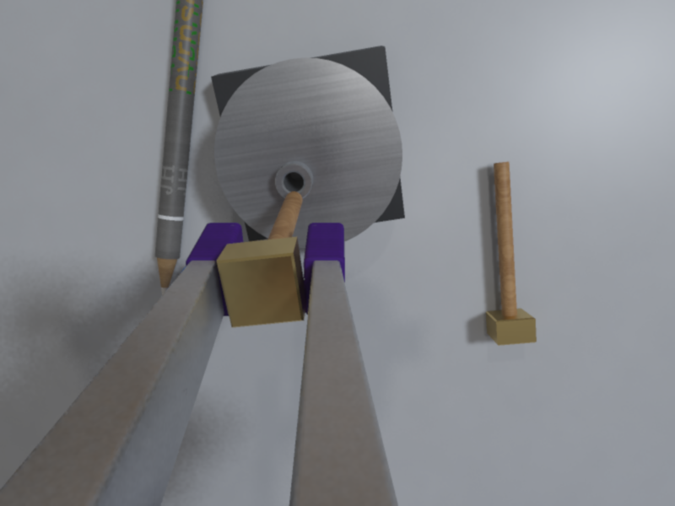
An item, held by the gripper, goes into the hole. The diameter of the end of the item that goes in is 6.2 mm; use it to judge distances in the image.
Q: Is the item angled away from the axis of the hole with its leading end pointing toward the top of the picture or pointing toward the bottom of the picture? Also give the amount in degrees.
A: 2 degrees up
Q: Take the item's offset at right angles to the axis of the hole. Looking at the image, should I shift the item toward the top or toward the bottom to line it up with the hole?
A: Shift it toward the top of the image.
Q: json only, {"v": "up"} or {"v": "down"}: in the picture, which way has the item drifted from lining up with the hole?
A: {"v": "down"}
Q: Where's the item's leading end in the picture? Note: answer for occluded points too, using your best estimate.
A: (293, 199)
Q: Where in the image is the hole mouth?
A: (293, 182)
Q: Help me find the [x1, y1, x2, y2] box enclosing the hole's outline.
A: [283, 172, 303, 192]
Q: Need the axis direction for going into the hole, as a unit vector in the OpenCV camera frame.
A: [0.01, -0.33, 0.95]
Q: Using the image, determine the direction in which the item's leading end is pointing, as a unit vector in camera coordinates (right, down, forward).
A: [0.01, -0.36, 0.93]
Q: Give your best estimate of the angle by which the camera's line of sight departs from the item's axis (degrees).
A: 16
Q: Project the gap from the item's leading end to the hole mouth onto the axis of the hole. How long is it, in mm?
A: Hard to tell when looking along the axis: about 0 to 4 mm. A side view would settle it.
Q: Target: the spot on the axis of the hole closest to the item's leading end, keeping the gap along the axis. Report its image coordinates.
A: (293, 183)
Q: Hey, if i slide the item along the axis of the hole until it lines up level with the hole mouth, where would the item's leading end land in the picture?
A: (294, 198)
